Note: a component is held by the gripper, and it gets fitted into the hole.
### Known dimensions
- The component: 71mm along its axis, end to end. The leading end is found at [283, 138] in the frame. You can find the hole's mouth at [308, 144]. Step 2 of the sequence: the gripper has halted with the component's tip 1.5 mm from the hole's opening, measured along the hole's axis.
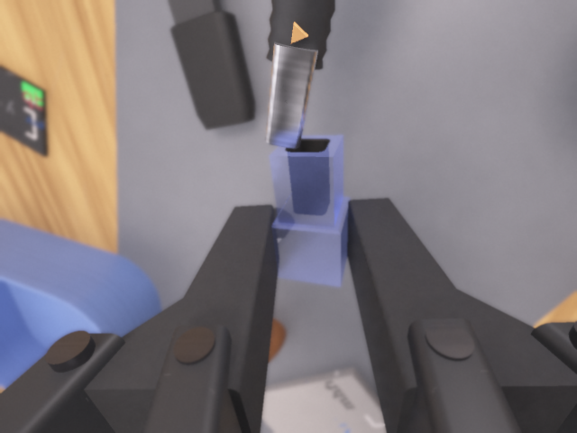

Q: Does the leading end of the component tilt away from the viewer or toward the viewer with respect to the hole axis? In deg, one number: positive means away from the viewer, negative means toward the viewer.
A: 12
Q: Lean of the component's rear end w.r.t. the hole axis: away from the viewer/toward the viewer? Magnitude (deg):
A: Toward, 12 degrees
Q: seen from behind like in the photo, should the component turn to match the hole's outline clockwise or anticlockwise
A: clockwise
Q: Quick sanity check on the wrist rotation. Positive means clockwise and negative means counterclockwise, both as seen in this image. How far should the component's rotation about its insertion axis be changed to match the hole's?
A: 11°
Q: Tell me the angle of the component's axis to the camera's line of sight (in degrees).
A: 61 degrees
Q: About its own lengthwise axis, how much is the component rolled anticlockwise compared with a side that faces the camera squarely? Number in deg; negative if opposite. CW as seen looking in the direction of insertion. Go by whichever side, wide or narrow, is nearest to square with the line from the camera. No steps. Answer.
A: -3
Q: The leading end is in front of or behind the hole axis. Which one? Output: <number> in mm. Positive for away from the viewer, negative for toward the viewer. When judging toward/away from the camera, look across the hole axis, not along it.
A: 1.1
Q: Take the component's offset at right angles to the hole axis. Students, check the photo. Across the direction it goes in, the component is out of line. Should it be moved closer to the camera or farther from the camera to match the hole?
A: Closer
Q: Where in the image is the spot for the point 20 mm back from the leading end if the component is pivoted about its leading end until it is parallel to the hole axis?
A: [270, 21]
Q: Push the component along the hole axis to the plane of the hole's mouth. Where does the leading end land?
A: [284, 145]
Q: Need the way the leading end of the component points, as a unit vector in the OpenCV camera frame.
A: [-0.14, 0.71, 0.69]
